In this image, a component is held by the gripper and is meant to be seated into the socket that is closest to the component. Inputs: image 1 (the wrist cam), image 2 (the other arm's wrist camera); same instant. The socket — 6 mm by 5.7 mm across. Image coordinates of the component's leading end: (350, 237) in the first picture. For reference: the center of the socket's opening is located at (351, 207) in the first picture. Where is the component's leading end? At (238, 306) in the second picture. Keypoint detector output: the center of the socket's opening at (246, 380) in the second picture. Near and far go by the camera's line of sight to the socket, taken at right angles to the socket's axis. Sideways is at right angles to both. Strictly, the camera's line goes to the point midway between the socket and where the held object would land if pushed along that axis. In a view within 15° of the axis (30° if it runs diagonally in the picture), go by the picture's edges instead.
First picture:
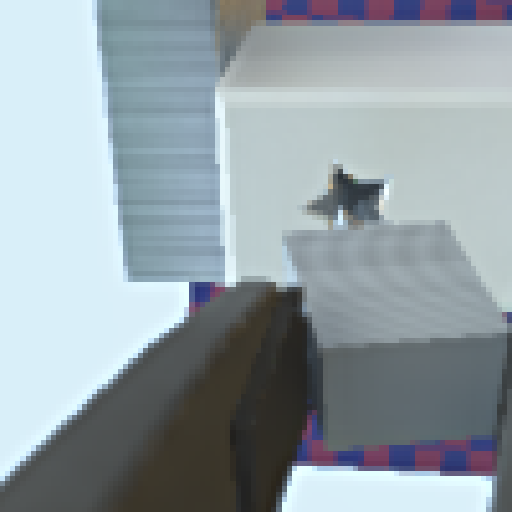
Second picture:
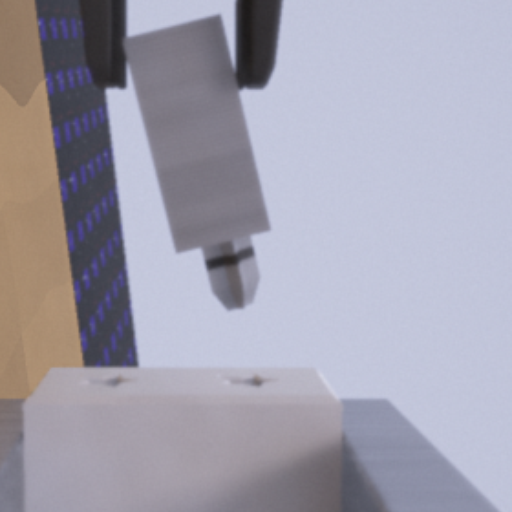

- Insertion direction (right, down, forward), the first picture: [-0.02, -0.34, 0.94]
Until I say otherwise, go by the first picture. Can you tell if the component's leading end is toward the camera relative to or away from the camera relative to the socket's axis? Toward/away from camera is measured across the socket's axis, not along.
Toward
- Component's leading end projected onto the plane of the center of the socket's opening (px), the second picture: (238, 382)
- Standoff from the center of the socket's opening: 8.1 mm
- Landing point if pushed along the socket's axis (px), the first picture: (364, 193)
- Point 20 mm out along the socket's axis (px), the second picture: (247, 194)
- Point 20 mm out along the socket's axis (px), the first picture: (311, 325)
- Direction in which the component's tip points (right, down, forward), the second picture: [0.24, 0.95, 0.18]
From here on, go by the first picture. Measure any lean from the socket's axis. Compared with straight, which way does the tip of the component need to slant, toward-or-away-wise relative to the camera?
Toward the camera
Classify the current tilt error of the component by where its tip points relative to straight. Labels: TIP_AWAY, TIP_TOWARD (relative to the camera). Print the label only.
TIP_AWAY
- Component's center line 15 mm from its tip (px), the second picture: (205, 169)
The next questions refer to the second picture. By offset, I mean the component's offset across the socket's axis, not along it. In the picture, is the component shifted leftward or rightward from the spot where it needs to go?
It's shifted leftward.
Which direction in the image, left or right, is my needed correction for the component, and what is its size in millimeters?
Right, 0.9 mm
